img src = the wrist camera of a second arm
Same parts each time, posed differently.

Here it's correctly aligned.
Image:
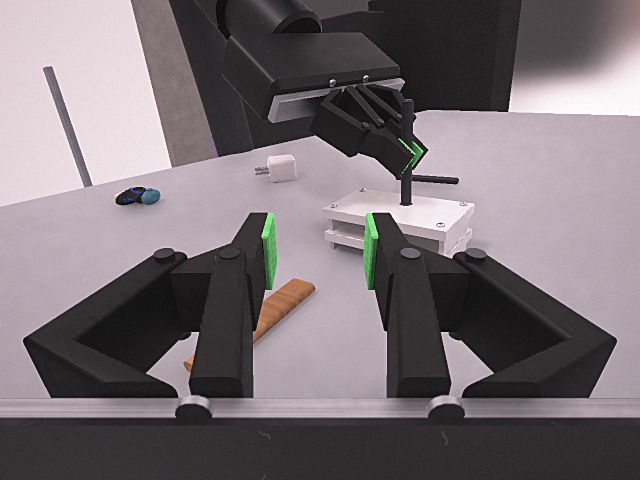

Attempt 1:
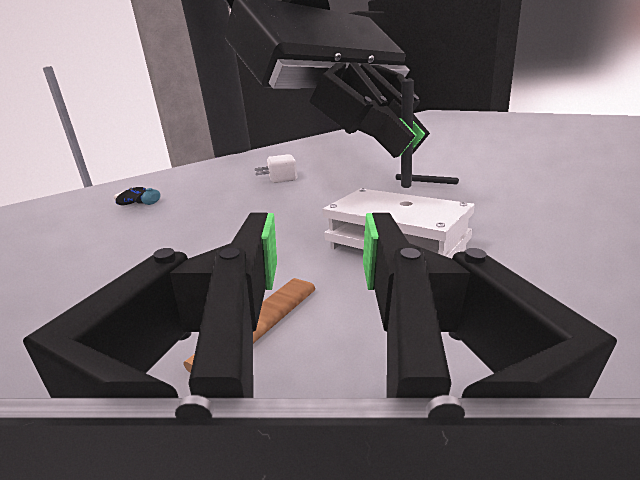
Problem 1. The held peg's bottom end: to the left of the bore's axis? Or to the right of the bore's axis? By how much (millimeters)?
0.0 mm
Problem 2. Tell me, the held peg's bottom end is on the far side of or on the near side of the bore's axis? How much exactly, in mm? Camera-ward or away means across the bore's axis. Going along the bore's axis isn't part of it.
0.0 mm
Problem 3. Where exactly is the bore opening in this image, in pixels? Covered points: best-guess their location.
[406, 203]

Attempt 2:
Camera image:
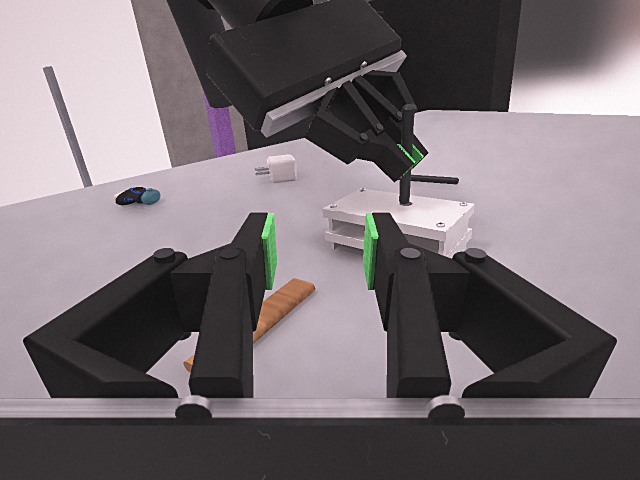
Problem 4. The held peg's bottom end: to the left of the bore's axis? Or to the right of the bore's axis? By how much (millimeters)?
Left, 1.2 mm
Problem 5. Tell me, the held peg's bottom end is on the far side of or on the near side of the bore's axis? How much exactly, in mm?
Far side, 0.4 mm
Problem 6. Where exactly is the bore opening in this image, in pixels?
[406, 203]

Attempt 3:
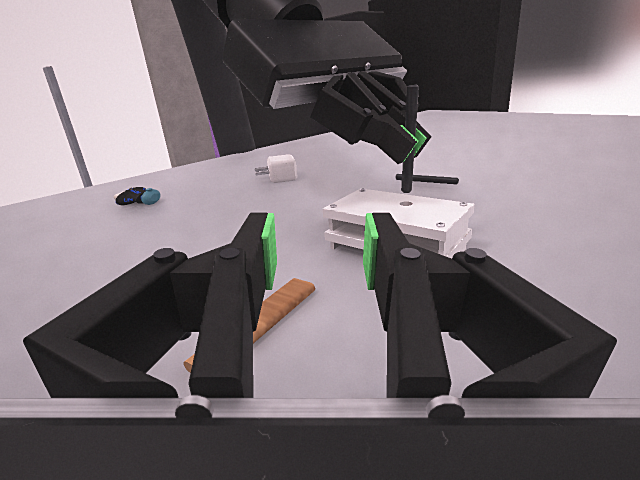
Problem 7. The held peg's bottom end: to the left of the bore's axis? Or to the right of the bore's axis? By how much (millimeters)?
0.0 mm
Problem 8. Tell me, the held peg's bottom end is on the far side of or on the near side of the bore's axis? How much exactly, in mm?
Near side, 0.1 mm
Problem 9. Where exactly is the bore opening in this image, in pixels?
[406, 203]

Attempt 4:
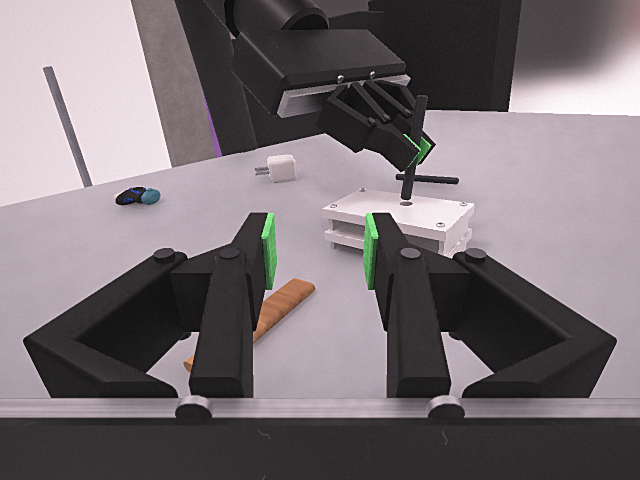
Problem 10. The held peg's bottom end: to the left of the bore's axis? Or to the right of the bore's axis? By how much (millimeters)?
Left, 0.5 mm
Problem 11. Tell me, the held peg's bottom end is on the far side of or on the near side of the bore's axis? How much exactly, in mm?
Far side, 0.3 mm
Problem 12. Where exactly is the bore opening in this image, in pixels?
[406, 203]

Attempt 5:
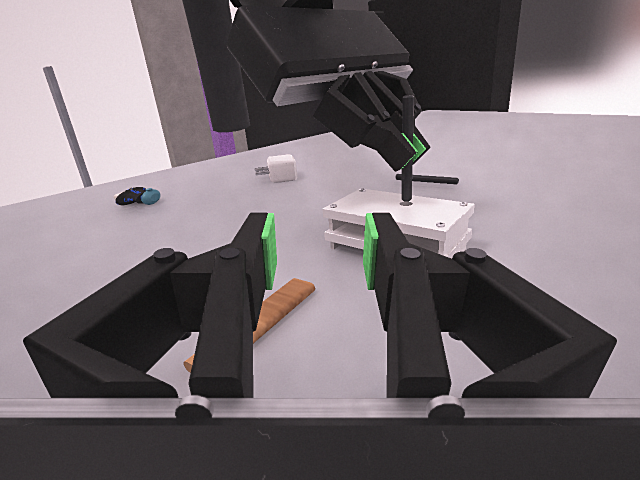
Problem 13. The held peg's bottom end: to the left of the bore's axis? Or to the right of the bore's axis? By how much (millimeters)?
Right, 0.2 mm
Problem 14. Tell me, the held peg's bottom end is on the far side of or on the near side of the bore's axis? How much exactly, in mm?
Near side, 0.2 mm
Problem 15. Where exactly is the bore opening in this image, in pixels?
[406, 203]

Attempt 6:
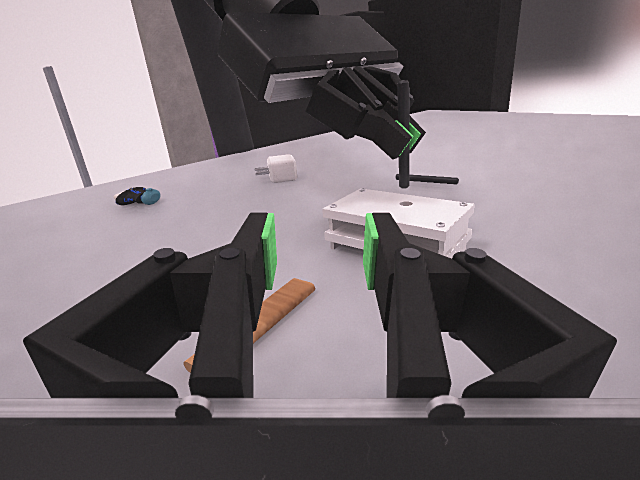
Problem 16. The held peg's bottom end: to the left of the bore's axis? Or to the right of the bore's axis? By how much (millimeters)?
Left, 1.3 mm
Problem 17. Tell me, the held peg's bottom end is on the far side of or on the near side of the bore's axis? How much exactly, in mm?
Far side, 2.2 mm
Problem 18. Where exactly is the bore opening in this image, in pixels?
[406, 203]

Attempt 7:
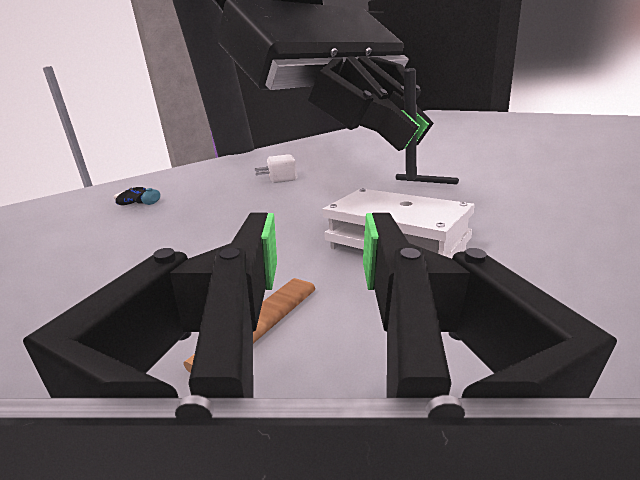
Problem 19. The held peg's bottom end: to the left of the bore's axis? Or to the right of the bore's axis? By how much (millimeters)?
Right, 3.2 mm
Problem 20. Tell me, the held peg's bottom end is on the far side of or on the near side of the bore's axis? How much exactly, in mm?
Near side, 2.1 mm
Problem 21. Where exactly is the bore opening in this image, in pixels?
[406, 203]
